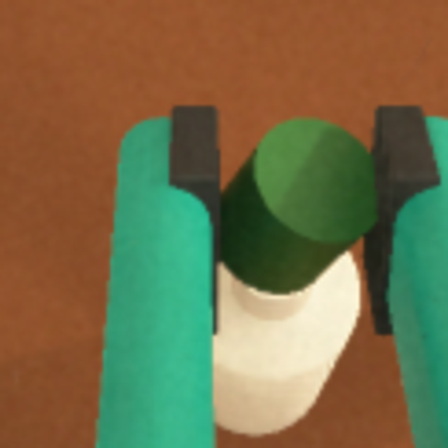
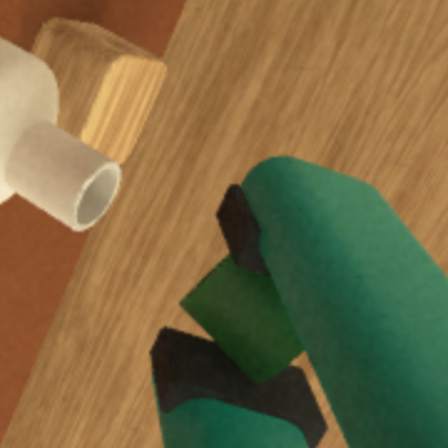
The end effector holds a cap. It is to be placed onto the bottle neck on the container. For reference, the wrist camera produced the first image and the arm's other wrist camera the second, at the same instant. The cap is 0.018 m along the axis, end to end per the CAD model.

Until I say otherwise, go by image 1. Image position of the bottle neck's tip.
(277, 258)

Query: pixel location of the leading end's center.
(269, 235)

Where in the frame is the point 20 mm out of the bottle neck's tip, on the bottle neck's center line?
(284, 224)

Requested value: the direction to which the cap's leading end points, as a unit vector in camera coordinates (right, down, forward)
[-0.32, 0.46, 0.83]

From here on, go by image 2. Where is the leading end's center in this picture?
(218, 263)

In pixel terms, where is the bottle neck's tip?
(97, 197)

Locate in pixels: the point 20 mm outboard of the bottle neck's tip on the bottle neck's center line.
(188, 253)

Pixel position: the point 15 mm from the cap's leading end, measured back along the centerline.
(284, 330)

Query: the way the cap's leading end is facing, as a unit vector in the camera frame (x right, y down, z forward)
[-0.69, -0.72, 0.08]

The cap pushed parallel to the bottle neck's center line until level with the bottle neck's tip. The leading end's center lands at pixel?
(91, 186)

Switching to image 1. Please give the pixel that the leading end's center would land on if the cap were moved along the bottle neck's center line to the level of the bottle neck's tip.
(260, 279)

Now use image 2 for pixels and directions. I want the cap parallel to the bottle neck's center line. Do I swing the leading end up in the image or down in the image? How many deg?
Down, 13.8°

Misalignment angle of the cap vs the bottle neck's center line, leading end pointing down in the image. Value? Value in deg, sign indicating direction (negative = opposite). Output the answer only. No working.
-13.8

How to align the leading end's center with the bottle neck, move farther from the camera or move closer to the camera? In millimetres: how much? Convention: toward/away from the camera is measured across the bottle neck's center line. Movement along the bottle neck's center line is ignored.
Farther, 4.4 mm

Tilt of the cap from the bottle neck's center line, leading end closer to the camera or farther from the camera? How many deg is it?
Closer, 16.8°

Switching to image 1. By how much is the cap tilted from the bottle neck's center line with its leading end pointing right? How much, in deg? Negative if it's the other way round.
-19.1

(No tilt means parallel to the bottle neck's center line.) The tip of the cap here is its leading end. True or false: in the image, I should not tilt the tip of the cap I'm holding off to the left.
True

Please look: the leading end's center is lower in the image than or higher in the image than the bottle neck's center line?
Lower
